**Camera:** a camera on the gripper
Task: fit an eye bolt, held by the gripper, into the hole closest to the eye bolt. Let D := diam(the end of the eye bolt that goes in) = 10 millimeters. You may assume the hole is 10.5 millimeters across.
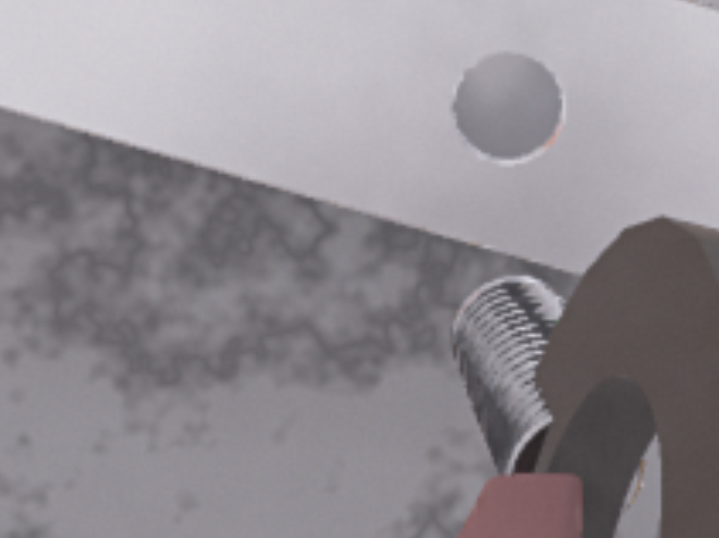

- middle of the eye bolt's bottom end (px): (510, 330)
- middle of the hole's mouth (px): (508, 107)
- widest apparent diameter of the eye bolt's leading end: 121 px
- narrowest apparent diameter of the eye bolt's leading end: 108 px
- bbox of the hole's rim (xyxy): [453, 54, 562, 161]
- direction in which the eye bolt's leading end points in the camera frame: [-0.27, -0.18, 0.94]
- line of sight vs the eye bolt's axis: 25°
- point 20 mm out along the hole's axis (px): (515, 147)
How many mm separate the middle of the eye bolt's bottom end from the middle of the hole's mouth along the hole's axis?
Hard to tell from nearly end-on: roughly 17 to 37 mm. A look from the side would settle it.
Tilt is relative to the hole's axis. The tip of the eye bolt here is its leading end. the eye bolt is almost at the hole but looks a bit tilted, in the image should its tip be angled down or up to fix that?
its tip should be angled down.
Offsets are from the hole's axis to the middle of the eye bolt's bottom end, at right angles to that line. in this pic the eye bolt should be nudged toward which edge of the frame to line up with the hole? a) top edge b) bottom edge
a
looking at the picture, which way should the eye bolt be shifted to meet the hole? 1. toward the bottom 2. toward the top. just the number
2
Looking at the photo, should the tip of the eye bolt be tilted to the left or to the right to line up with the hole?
To the right.
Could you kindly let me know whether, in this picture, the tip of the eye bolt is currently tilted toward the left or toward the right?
The tip is tilted toward the left.
